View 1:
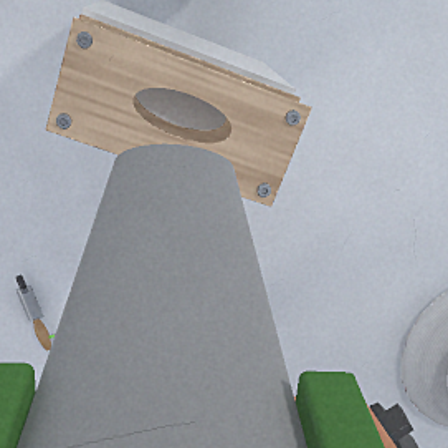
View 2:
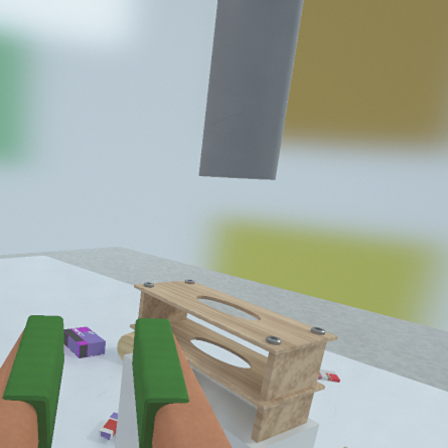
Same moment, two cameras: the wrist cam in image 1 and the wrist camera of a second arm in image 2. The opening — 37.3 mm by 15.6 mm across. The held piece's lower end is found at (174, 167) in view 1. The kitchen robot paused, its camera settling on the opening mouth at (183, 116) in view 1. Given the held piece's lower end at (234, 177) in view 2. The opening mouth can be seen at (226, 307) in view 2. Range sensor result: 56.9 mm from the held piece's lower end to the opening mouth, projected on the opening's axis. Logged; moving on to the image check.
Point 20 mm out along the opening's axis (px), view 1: (185, 127)
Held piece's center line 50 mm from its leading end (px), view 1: (172, 225)
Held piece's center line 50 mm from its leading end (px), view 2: (252, 44)
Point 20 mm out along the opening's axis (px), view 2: (233, 264)
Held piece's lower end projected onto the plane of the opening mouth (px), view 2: (214, 306)
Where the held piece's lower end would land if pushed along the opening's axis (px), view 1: (171, 127)
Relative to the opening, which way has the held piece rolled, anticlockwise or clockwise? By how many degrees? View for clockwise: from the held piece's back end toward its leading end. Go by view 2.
Anticlockwise, 16 degrees
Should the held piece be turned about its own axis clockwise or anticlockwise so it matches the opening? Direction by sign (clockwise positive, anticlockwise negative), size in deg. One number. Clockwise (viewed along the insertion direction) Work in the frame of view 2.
16
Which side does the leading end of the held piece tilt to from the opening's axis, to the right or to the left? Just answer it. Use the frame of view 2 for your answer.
Right
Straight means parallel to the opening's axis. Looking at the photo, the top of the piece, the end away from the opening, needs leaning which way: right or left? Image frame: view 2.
right
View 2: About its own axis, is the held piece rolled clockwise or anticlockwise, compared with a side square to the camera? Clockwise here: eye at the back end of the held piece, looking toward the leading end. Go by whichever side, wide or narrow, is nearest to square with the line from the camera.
Clockwise
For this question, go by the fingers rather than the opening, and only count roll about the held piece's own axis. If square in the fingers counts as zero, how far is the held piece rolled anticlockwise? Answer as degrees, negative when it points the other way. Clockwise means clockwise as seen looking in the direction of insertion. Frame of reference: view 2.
-1
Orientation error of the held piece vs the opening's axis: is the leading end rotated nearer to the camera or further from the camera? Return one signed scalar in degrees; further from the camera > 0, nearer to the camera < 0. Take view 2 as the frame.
0
